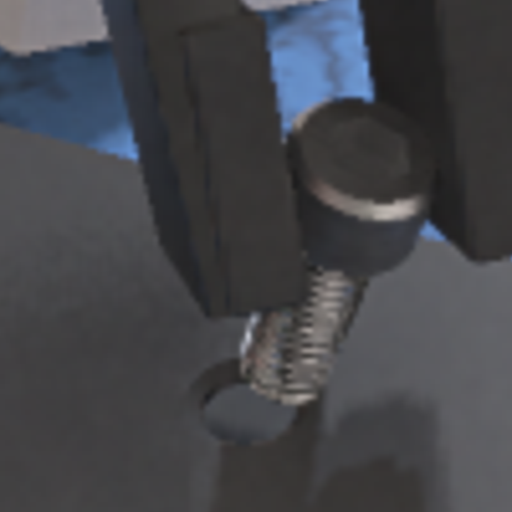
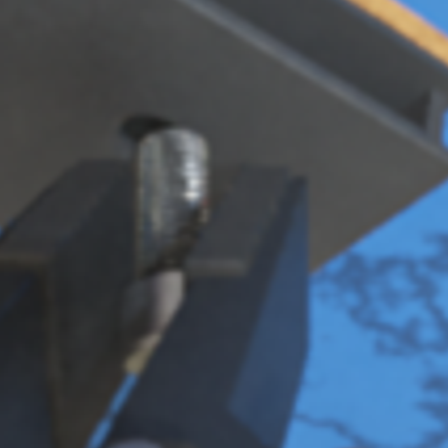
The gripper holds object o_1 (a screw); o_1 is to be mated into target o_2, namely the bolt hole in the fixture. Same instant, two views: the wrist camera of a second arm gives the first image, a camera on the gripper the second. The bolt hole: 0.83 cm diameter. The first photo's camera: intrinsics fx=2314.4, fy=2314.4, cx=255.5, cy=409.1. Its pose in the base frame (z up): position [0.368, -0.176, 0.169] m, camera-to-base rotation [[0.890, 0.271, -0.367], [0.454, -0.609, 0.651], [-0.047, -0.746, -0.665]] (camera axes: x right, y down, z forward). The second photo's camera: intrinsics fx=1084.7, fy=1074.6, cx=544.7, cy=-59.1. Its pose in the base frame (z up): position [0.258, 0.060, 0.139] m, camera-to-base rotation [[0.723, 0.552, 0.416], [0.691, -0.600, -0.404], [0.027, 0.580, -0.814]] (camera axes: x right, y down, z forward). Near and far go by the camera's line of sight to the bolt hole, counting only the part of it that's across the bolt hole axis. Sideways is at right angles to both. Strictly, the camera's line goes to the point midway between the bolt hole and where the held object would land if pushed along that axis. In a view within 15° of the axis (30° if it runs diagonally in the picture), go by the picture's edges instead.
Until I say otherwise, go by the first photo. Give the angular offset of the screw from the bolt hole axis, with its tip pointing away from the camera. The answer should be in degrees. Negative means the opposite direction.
9

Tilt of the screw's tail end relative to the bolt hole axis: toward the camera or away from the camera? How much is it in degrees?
toward, 9 degrees

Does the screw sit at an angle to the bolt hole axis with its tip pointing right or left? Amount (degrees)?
left, 17 degrees

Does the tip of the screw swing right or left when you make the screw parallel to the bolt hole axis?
right

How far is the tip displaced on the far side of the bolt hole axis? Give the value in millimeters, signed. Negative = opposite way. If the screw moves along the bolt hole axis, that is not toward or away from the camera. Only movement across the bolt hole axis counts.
2.1

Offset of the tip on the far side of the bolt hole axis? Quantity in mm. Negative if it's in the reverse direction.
2.1
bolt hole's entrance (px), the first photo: [246, 400]
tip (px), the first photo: [282, 368]
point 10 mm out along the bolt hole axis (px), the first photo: [236, 315]
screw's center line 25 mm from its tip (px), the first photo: [358, 174]
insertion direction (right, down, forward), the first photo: [0.08, 0.70, 0.71]
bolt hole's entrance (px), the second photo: [149, 142]
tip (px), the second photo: [172, 144]
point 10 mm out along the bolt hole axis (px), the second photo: [123, 204]
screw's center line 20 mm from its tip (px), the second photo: [175, 293]
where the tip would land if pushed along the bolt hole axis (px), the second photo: [175, 136]
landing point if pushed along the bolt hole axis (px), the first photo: [283, 379]
